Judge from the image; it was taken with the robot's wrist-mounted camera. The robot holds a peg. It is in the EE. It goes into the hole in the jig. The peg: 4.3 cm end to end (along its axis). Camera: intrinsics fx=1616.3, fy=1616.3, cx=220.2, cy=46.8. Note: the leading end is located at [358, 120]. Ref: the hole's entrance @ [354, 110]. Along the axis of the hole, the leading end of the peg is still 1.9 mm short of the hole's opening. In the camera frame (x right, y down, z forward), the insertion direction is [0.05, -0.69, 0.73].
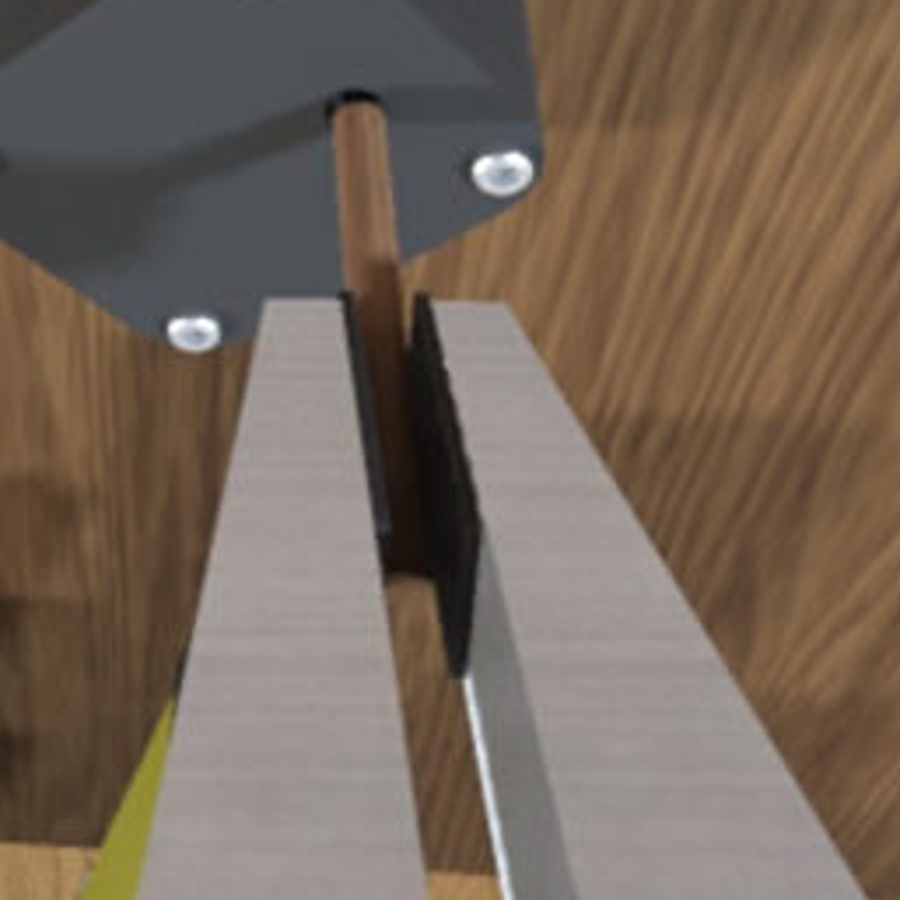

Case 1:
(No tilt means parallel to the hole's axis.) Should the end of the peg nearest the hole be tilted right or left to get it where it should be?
right
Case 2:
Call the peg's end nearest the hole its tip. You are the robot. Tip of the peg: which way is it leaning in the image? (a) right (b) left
b
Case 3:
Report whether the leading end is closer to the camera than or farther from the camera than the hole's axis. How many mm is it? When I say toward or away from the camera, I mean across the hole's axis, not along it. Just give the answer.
1 mm closer
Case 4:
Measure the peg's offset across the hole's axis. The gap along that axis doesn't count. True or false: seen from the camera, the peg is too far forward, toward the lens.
True
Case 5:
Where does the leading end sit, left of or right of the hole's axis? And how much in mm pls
0 mm
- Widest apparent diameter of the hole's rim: 58 px
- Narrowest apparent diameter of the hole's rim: 41 px
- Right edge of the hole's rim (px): [384, 110]
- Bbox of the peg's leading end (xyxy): [333, 102, 384, 137]
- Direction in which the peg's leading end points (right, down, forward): [0.00, -0.69, 0.72]
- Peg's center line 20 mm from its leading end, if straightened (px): [361, 307]
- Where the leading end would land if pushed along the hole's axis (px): [358, 104]
